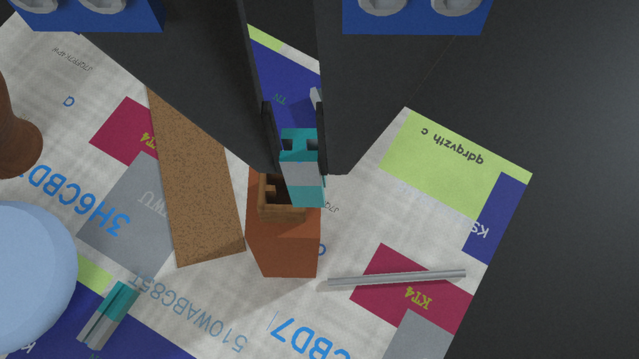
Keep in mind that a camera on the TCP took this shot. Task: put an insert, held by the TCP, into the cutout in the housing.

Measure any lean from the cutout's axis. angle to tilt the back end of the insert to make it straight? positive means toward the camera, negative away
+5°
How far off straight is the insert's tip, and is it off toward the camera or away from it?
5°, toward the camera
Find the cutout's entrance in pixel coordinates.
[282, 188]
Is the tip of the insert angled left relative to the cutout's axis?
No
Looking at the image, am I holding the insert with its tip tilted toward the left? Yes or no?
No
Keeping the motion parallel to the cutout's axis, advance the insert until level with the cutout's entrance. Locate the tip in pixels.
[309, 201]
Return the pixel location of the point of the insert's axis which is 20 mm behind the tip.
[303, 165]
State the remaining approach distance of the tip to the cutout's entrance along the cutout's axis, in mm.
10 mm
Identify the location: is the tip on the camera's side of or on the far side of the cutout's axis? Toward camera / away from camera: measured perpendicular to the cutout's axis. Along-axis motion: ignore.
Camera's side
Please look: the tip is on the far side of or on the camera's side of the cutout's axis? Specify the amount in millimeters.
5 mm to the camera's side
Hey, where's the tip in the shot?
[309, 192]
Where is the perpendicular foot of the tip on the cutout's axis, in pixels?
[280, 178]
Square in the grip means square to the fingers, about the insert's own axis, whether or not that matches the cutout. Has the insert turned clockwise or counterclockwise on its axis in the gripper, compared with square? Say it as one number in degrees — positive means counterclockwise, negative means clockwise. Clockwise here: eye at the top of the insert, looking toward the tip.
0
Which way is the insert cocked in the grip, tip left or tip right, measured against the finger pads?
Right
